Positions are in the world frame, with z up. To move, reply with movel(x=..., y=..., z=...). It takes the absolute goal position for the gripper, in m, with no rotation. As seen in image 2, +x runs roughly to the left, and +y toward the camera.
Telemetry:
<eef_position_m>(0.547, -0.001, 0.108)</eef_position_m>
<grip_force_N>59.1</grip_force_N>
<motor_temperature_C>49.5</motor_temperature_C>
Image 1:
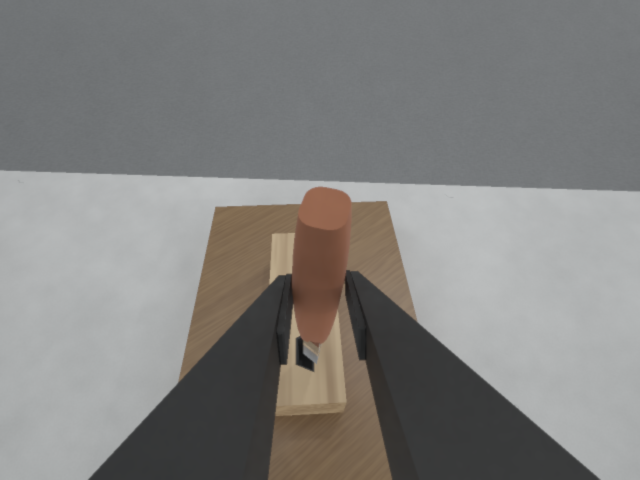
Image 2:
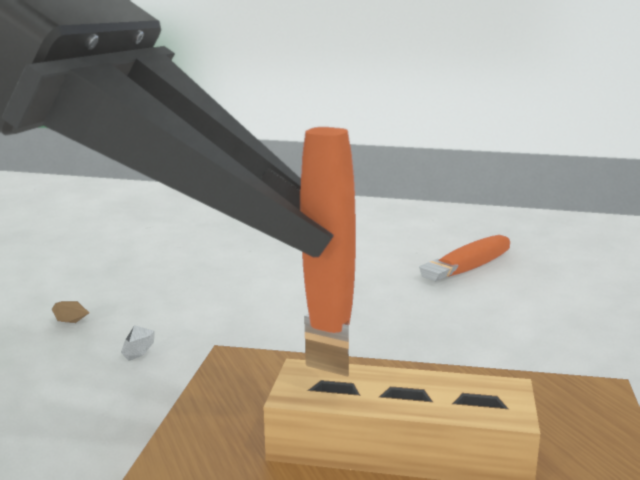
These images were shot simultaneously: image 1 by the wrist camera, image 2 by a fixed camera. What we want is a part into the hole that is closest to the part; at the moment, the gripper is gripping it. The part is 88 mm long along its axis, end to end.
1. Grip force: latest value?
59.1 N
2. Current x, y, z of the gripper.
(0.547, -0.001, 0.108)
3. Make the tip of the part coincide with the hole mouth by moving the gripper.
movel(x=0.545, y=-0.005, z=0.097)
